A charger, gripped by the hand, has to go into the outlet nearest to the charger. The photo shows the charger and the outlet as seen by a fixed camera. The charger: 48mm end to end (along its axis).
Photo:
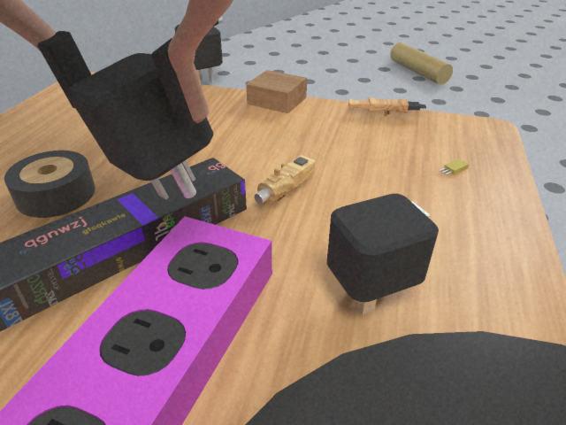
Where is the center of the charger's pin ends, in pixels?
(183,191)
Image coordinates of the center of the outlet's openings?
(203,264)
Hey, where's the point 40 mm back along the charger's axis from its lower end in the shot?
(131,95)
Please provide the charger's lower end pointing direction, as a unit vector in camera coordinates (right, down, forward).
[0.30, 0.76, 0.57]
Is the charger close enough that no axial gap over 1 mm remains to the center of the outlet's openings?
no
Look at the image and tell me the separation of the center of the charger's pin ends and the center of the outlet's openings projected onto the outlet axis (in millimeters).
39 mm
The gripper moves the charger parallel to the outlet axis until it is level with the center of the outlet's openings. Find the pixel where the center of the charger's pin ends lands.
(195,265)
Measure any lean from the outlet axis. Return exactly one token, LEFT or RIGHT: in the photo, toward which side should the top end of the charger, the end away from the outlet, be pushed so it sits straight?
RIGHT
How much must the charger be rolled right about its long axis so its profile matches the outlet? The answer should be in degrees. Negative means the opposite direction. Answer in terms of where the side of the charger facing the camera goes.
27
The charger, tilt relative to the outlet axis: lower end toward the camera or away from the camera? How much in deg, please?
toward, 6 deg
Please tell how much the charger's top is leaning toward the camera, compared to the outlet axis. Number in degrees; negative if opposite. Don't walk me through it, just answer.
-6
